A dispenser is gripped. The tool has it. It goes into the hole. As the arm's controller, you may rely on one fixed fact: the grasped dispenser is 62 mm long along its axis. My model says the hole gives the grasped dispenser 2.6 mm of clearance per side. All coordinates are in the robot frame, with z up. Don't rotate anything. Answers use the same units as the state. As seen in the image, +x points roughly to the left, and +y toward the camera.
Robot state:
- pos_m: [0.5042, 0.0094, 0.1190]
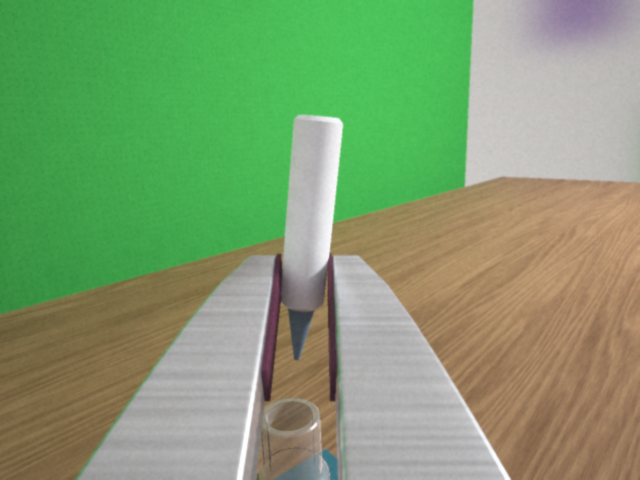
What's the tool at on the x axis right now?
0.5042 m

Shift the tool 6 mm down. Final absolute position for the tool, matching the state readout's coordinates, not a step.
[0.5042, 0.0094, 0.1130]
